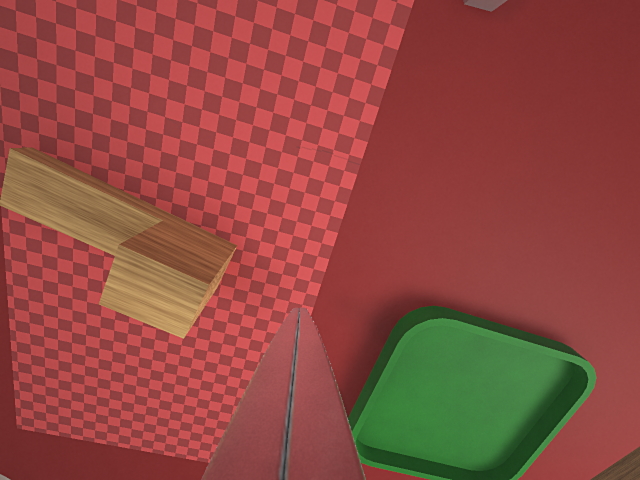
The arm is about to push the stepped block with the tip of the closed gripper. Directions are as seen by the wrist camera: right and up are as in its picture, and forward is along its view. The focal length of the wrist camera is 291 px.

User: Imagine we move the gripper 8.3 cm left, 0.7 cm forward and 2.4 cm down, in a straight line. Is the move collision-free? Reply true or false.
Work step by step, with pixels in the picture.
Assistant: Path of the gripper's tip: (300, 311) to (158, 348)
Height above the table: 3.5 cm to 3.5 cm
Nothing is in the way.
Answer: true
